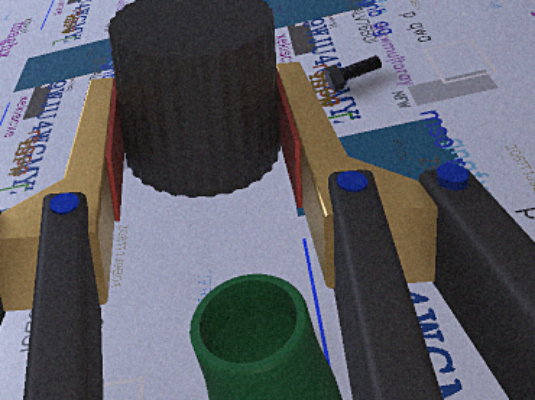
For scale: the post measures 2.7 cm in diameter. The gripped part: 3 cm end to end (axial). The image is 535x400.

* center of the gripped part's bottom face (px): (201, 147)
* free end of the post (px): (247, 319)
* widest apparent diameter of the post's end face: 117 px
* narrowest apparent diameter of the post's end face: 94 px
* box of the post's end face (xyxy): [191, 274, 305, 371]
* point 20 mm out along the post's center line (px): (224, 250)
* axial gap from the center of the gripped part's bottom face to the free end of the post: 42.5 mm
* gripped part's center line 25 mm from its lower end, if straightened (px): (168, 45)
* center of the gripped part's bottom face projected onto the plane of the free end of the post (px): (251, 298)
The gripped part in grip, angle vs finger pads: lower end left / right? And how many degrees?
0°
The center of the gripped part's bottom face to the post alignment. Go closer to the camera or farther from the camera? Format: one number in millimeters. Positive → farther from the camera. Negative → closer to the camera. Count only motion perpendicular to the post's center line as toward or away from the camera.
-5.1
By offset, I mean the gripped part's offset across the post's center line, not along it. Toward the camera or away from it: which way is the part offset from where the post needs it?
Away
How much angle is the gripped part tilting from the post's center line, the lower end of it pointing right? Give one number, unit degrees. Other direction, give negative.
-11
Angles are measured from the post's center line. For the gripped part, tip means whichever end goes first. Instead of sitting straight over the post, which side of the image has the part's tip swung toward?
Left
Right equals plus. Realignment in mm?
-2.4 mm
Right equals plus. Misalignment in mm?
2.4 mm
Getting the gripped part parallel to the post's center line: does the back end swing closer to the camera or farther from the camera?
farther
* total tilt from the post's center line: 11°
